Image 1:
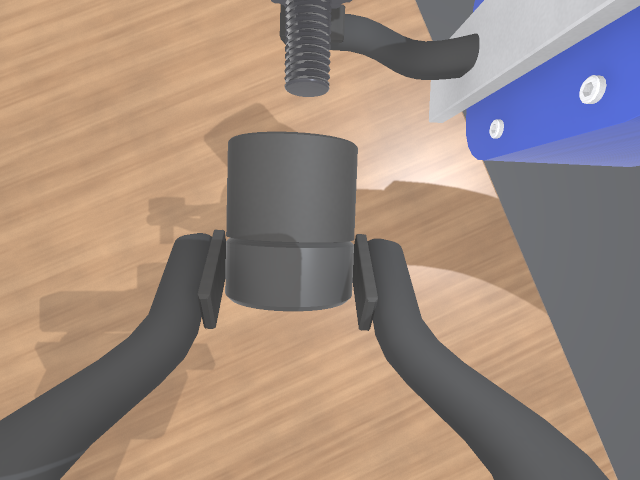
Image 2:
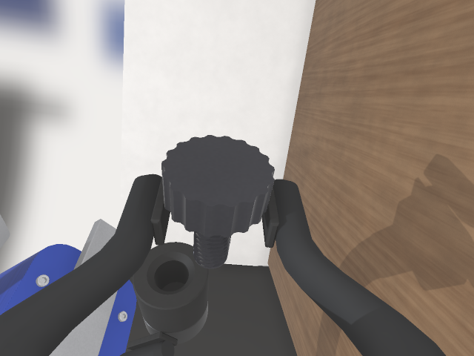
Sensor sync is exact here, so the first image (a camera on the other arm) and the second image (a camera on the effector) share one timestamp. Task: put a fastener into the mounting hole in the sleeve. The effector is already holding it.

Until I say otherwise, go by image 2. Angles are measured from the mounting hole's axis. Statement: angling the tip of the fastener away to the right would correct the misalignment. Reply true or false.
true
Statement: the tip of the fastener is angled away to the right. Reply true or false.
false
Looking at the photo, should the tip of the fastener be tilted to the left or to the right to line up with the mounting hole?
To the right.
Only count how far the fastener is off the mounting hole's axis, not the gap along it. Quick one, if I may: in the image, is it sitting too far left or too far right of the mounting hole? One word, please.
right
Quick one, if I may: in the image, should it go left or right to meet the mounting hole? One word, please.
left
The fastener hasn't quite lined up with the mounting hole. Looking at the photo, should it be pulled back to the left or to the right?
It should be pulled back to the left.
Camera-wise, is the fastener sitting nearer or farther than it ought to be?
nearer
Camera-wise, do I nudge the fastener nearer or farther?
farther
